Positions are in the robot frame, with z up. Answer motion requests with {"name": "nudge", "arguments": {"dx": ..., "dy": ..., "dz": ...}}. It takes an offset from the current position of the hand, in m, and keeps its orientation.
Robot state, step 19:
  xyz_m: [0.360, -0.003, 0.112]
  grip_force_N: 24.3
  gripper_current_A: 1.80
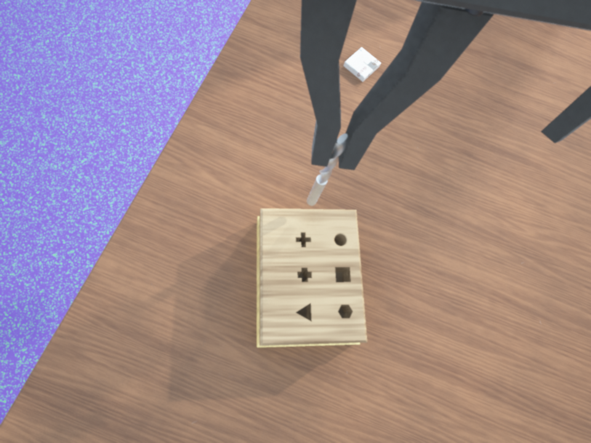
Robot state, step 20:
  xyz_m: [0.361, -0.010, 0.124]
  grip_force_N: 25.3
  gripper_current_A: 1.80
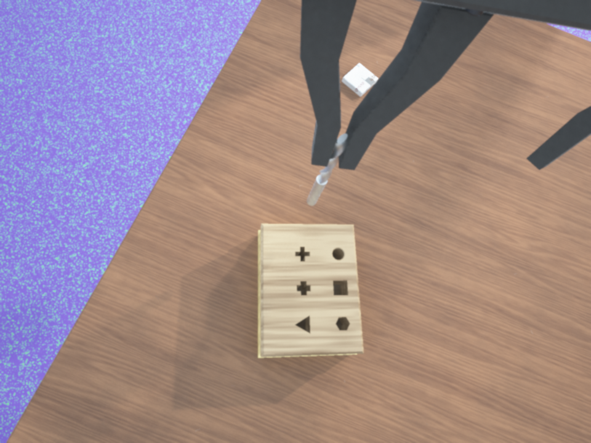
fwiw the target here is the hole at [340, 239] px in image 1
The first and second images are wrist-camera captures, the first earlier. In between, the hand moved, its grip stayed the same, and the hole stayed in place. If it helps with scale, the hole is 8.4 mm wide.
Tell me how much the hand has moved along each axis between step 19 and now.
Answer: [0.001, -0.007, 0.012]
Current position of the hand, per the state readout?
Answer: [0.361, -0.010, 0.124]
